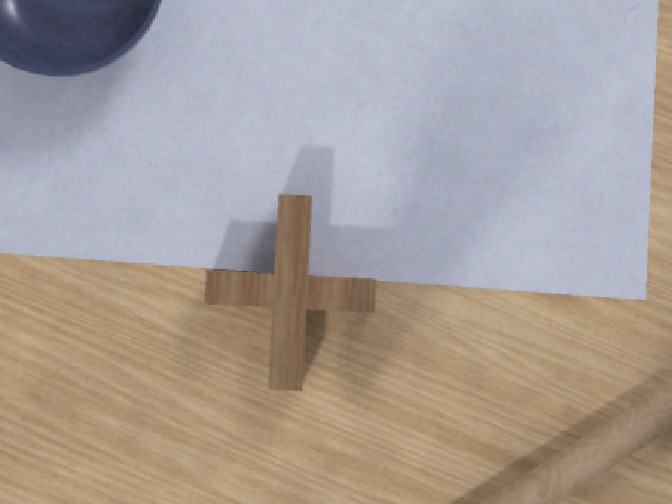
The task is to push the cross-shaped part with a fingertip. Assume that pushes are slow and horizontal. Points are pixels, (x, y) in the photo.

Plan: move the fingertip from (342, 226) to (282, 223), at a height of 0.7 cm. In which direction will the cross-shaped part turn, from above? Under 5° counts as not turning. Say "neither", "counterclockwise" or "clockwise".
counterclockwise
